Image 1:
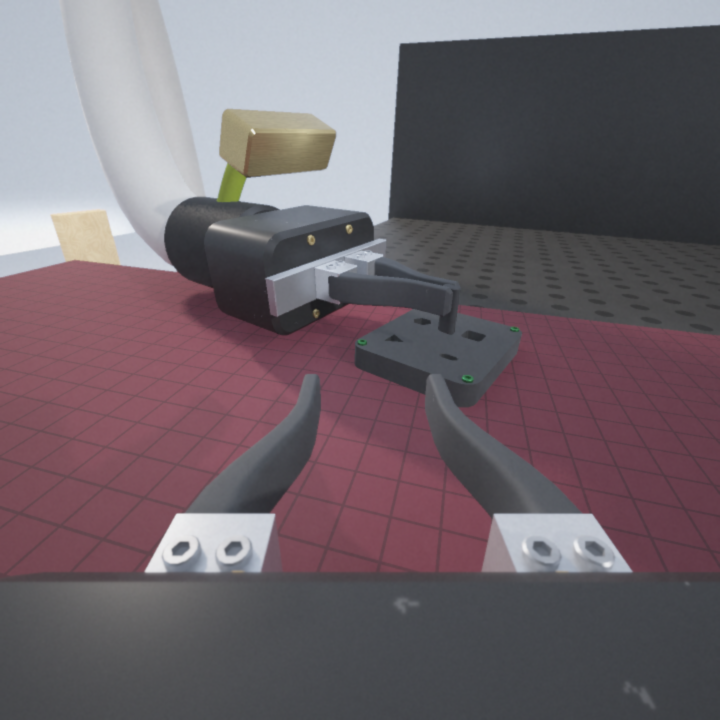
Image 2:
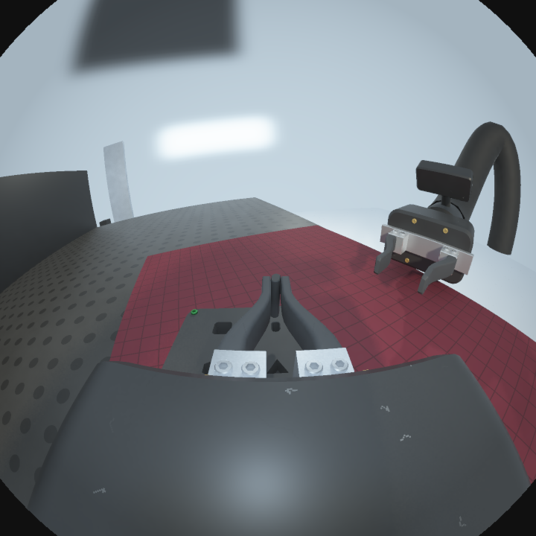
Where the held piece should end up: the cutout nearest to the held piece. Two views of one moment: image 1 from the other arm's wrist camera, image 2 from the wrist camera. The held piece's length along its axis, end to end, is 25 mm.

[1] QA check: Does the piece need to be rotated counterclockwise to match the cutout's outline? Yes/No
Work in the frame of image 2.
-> Yes

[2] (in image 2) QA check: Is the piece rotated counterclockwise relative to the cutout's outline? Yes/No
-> No

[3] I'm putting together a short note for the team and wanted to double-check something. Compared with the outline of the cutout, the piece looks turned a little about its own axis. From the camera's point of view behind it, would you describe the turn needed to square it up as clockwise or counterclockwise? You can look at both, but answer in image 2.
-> Counterclockwise

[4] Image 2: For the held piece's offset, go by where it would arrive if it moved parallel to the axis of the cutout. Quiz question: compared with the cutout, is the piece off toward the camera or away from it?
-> Toward it

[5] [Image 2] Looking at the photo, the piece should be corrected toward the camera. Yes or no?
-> No

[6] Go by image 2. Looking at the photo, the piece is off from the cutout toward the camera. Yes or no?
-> Yes

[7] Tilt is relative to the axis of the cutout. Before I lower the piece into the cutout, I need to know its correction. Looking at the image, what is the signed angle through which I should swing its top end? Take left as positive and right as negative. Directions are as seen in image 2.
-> 4°

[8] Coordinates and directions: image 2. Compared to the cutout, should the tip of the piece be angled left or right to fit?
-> Right.

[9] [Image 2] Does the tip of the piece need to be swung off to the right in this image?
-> Yes.

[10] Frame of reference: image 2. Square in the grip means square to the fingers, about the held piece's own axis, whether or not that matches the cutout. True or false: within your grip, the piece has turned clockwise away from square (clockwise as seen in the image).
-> True

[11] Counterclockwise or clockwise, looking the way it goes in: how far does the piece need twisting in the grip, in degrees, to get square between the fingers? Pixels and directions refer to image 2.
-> counterclockwise, 9 degrees

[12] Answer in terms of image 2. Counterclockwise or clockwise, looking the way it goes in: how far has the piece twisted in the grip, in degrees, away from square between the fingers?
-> clockwise, 9 degrees
